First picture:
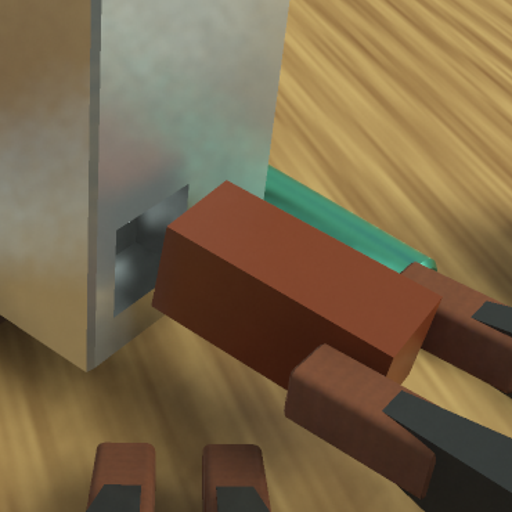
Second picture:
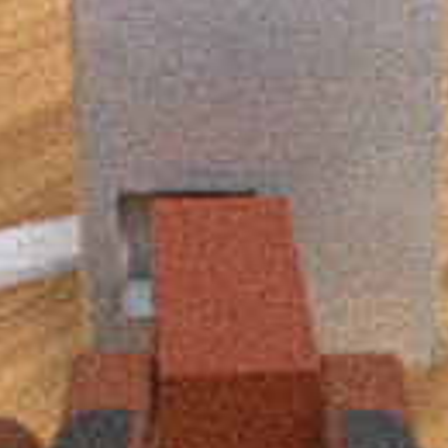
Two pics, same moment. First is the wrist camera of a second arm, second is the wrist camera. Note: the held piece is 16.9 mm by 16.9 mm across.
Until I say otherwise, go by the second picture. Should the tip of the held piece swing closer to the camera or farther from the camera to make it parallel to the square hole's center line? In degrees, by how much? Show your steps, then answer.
Tip at (217, 256)
30 mm back along its center line: (234, 391)
If it were straight, that would be at (213, 366)
The difference has a component of 24.5 px farther from the camera
At about 7.99 px/mm, that's 24.5 / 7.99 = 3.1 mm
Its back end leans asin(3.1 / 30) = 6° that way, so its tip points closer to the camera
Answer: 6 degrees farther
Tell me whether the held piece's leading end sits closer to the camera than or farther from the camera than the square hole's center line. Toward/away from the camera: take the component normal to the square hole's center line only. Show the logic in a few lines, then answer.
The second picture: tip at (217, 256), square hole at (187, 254)
The first picture: tip at (189, 242), square hole at (151, 250)
Let g be the gap along the axis, d the offset away from the second picture's camera, and s the offset to the right in the second picture
s ≈ 4.0 mm
In the second picture it looks -0.1 mm out along the axis: 0.4 g + 0.91 d - 0.02 s = -0.1
In the first picture it looks 4.7 mm out along the axis: 0.87 g + 0.32 d + 0.37 s = 4.7
Solving: g = 4.4 mm, d = -2.0 mm
Answer: closer
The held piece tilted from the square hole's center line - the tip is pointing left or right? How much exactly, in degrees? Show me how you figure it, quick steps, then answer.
Tip at (217, 256)
30 mm back along its center line: (234, 391)
If it were straight, that would be at (213, 366)
The difference has a component of 22.6 px right
At about 9.11 px/mm, that's 22.6 / 9.11 = 2.5 mm
Its back end leans asin(2.5 / 30) = 5° that way, so its tip points left
Answer: 5 degrees left
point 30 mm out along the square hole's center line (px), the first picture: (305, 336)
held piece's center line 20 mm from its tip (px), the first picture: (294, 303)
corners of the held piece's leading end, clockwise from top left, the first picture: (166, 226), (226, 179), (208, 257), (151, 306)
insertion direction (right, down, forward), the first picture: [-0.75, -0.40, 0.52]
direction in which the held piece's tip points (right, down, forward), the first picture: [-0.79, -0.45, 0.41]
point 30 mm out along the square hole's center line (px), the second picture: (177, 361)
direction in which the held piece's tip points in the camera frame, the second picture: [-0.04, -0.35, 0.94]
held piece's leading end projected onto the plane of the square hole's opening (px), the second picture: (218, 242)
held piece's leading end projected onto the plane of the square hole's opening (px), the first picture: (168, 231)
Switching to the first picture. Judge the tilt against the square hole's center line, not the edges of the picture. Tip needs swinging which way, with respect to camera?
Away from the camera.
